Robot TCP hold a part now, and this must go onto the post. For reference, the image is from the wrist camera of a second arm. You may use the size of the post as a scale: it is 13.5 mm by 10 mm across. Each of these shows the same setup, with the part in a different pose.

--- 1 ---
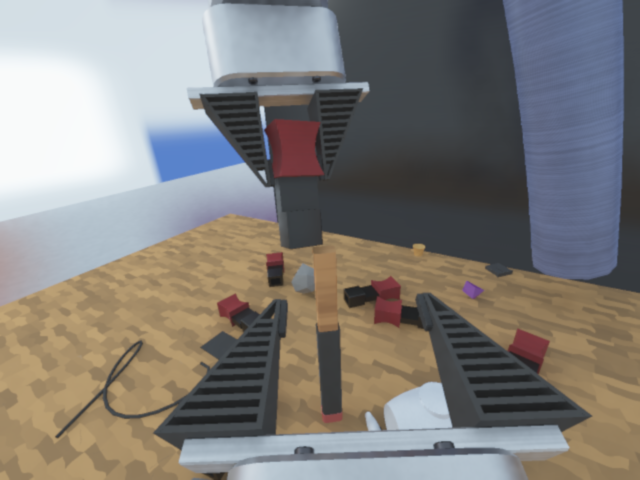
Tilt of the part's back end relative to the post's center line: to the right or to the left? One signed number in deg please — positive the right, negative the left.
-1
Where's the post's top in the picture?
[324, 249]
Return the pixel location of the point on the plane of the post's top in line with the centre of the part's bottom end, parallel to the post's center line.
[302, 251]

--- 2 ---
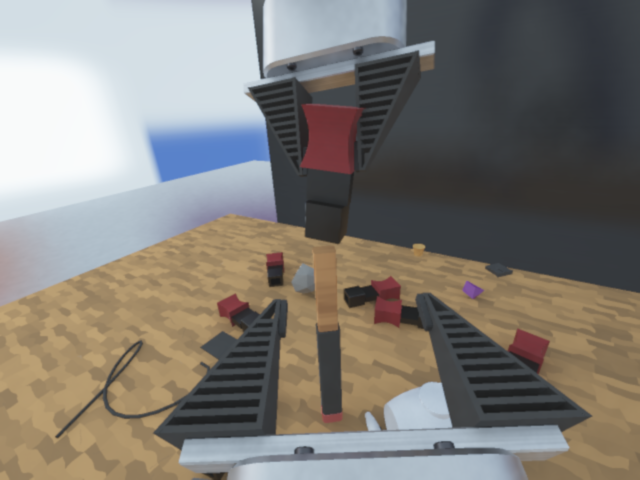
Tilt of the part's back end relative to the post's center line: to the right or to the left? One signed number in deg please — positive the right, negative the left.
6
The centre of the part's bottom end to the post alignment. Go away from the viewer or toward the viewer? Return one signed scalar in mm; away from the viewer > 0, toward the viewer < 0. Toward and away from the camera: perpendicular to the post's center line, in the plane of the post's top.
0.8
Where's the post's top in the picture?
[324, 249]
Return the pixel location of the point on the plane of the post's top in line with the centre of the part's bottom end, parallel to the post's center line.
[326, 250]

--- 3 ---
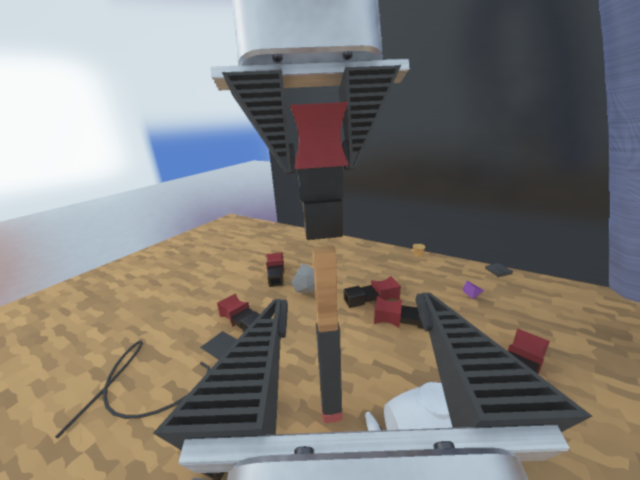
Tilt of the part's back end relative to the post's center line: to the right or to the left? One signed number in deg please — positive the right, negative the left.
0
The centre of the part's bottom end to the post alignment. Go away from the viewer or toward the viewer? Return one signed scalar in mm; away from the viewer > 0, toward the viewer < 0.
0.0
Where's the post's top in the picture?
[324, 249]
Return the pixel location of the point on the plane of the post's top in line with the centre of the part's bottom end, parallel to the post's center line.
[324, 249]

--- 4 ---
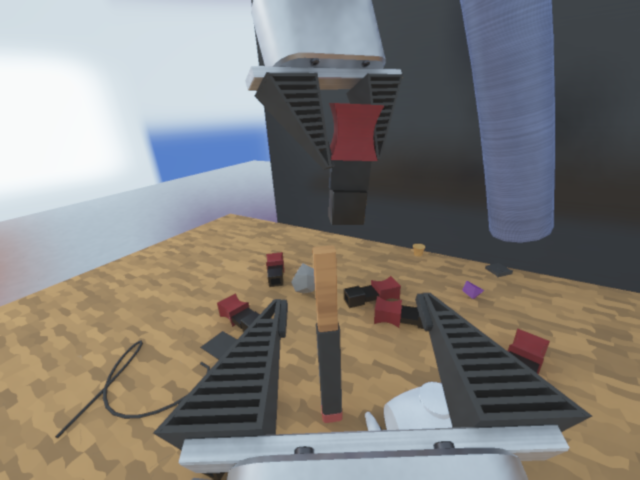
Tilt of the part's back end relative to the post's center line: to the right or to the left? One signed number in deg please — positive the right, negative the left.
5
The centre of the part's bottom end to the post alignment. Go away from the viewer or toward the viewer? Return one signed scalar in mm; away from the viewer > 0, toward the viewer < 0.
-21.3
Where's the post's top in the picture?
[324, 249]
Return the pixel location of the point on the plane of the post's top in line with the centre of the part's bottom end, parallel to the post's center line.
[345, 234]

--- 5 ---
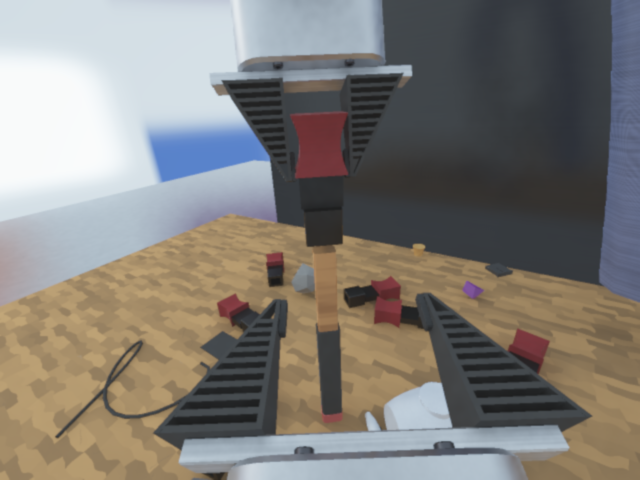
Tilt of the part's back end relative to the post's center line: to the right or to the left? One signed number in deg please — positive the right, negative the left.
0
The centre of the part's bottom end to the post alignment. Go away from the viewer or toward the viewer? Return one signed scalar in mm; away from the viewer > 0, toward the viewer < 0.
0.0
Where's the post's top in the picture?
[324, 249]
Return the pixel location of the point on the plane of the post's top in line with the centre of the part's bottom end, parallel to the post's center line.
[324, 249]

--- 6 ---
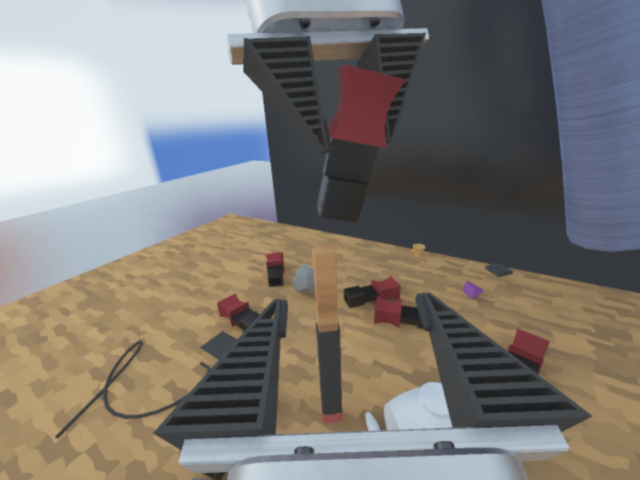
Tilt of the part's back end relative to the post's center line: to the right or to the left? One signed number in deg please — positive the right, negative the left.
14
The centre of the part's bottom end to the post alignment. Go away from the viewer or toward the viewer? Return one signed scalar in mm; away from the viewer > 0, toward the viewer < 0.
5.1
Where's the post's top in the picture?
[324, 249]
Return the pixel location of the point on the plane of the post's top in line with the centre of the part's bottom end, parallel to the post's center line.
[337, 253]
